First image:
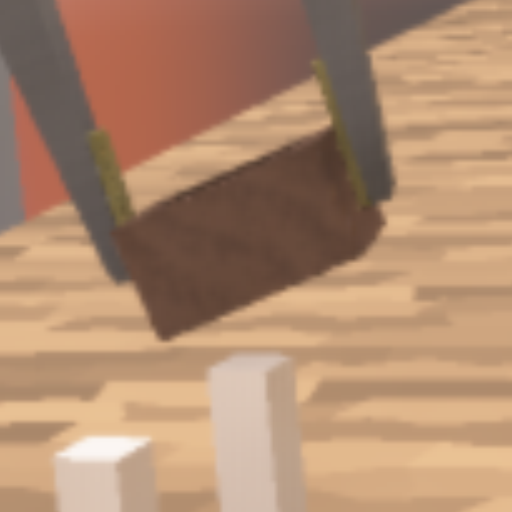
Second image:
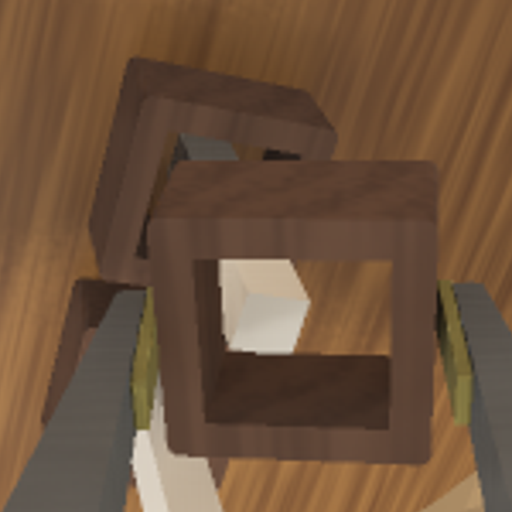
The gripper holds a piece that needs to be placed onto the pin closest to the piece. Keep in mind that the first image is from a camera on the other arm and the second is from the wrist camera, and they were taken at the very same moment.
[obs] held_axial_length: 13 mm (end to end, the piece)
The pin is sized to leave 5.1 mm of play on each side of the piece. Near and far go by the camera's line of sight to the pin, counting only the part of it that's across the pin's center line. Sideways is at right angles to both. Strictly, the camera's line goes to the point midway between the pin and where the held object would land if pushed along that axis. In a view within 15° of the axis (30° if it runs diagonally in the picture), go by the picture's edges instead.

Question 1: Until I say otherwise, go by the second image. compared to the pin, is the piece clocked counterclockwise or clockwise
counterclockwise

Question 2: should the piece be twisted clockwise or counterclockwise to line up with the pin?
clockwise

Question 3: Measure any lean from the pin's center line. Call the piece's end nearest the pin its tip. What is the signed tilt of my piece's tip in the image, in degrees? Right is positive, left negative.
17°

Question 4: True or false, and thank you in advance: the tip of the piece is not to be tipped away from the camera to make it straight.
True

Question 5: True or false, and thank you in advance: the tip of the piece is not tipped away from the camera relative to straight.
False

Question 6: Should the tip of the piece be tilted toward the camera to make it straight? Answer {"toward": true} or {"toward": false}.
{"toward": true}

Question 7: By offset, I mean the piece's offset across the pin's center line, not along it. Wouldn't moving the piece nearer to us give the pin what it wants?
No

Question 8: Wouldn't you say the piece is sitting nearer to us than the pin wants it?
Yes

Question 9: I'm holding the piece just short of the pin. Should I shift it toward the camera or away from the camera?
I should shift it away from the camera.

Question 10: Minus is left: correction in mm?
-6 mm
